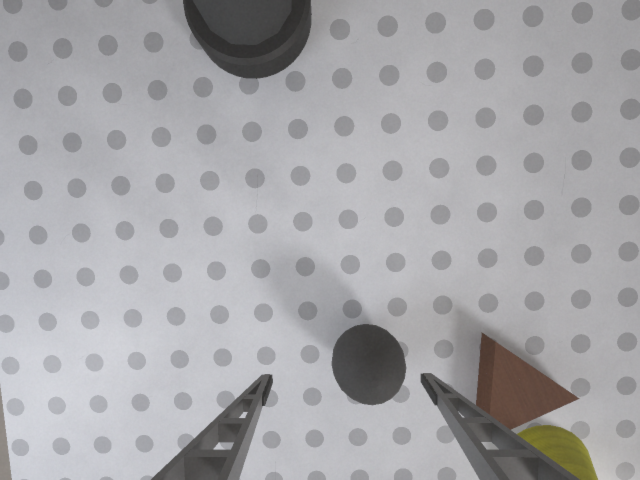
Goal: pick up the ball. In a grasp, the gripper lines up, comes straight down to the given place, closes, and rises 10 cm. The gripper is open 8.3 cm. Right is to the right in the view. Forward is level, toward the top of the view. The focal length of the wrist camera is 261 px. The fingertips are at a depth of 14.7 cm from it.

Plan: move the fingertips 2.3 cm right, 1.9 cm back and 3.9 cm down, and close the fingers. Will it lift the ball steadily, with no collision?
Yes.

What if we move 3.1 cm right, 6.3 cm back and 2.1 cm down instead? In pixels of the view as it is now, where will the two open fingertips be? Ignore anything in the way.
[326, 452] and [453, 452]

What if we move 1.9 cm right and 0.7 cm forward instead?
[305, 367] and [454, 366]

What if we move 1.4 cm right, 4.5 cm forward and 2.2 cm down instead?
[300, 291] and [431, 289]

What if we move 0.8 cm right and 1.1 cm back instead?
[286, 397] and [433, 396]

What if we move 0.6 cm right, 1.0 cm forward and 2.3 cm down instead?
[289, 343] and [417, 341]

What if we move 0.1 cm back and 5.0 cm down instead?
[286, 341] and [396, 340]

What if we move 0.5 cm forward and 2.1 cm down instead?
[279, 351] and [408, 350]

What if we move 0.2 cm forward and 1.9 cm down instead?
[278, 358] and [409, 356]
